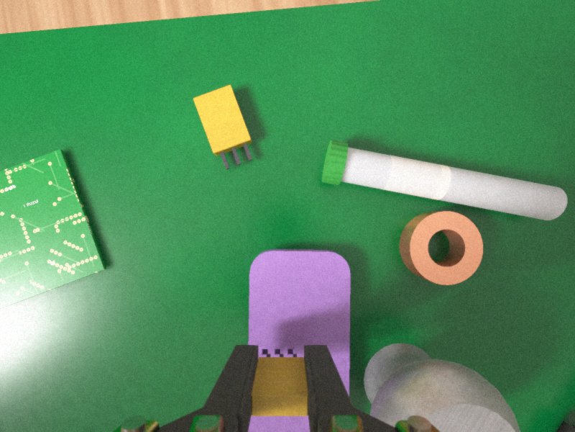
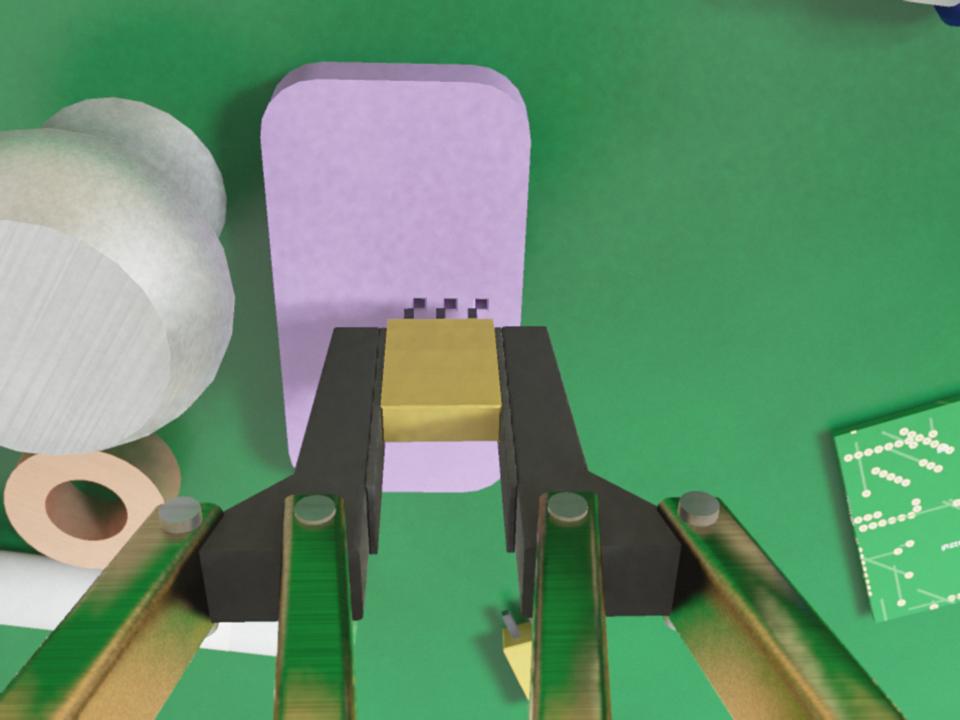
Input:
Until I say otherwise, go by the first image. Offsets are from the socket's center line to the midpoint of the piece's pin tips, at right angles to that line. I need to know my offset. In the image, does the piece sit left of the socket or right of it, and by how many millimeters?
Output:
Right of it, 2 mm
